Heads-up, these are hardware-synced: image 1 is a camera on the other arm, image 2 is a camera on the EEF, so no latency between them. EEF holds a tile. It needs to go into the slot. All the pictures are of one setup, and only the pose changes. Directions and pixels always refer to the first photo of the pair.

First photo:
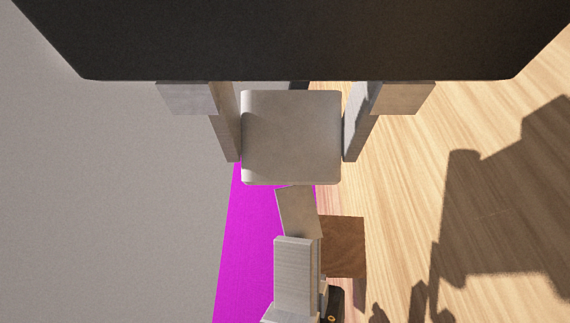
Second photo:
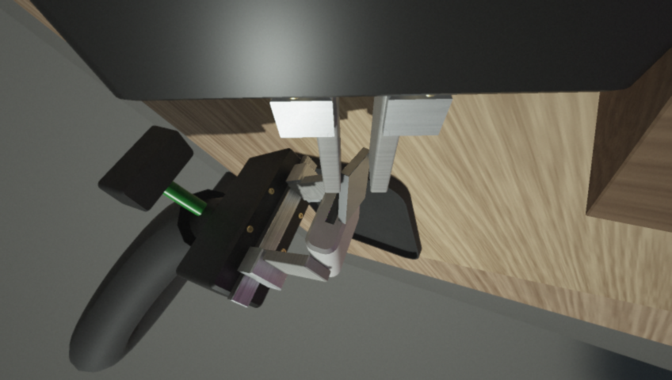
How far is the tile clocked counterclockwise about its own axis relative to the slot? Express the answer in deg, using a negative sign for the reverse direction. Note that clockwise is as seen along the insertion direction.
-12

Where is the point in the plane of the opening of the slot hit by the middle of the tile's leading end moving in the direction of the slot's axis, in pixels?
(292, 180)

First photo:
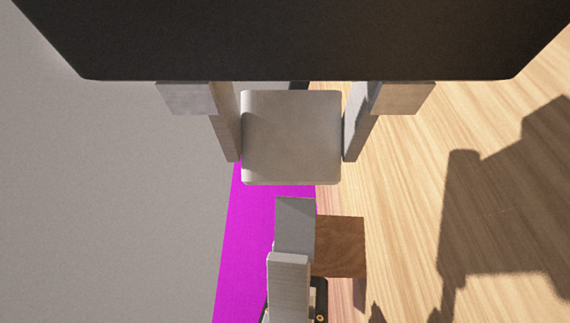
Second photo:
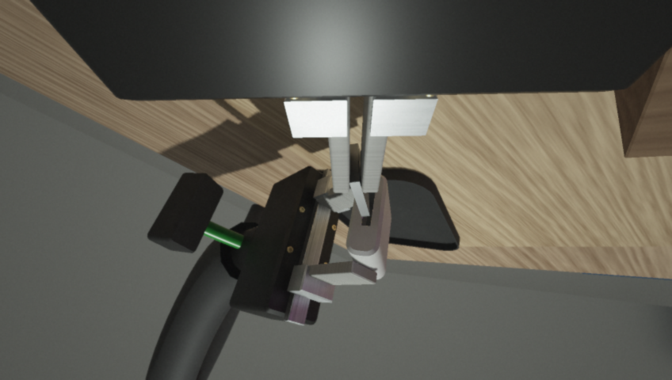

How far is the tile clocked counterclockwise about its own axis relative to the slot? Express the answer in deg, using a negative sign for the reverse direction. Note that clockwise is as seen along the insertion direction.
+10

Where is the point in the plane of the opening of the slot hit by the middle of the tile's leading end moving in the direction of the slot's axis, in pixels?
(295, 183)

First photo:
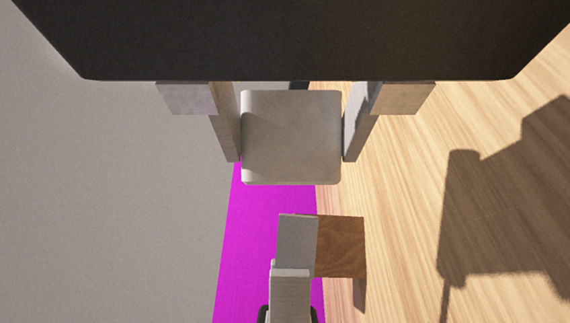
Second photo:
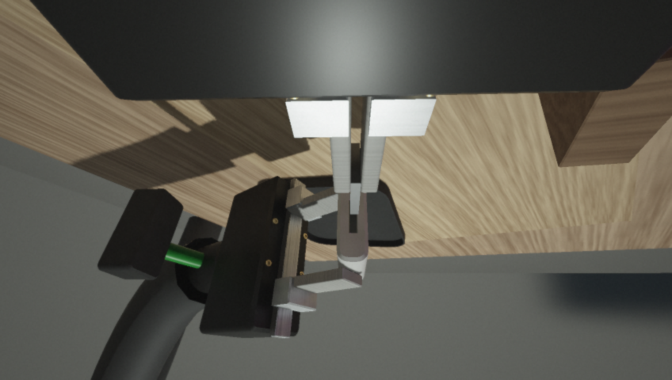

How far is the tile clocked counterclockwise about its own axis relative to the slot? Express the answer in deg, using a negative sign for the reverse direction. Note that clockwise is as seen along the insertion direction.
0

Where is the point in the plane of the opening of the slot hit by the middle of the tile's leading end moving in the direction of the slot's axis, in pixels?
(298, 183)
